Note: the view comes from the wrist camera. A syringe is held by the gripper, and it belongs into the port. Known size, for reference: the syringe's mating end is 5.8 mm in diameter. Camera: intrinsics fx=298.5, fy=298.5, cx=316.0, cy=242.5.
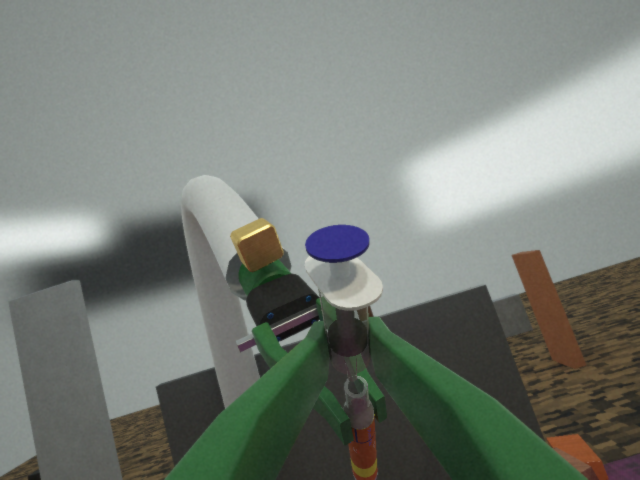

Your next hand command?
Shift the syringe 1.3 mm to the right. Then push it straight in.

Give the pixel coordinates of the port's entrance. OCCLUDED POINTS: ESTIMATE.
(356, 386)

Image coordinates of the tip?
(352, 377)

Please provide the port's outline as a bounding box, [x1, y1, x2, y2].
[347, 378, 364, 393]

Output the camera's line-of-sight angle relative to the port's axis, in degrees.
32 deg

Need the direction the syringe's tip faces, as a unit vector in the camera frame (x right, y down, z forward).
[0.13, 0.84, 0.53]

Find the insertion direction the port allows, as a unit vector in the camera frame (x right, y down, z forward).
[0.13, 0.84, 0.53]

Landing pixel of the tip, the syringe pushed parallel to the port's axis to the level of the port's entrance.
(353, 385)

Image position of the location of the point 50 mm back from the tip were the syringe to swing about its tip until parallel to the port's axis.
(344, 304)
